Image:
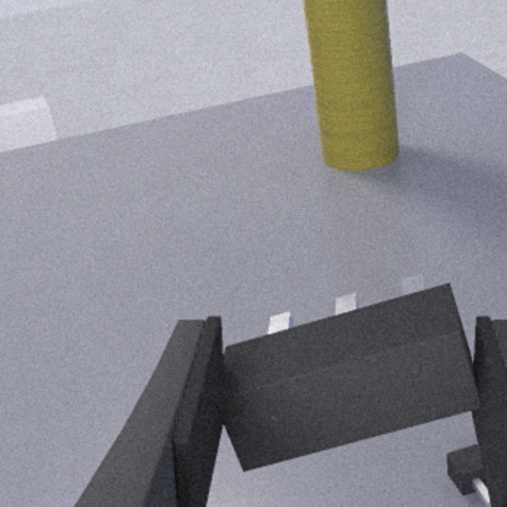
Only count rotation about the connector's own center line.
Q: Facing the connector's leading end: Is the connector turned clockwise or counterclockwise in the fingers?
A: clockwise

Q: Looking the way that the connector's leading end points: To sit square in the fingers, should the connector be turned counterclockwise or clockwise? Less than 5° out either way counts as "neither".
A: clockwise
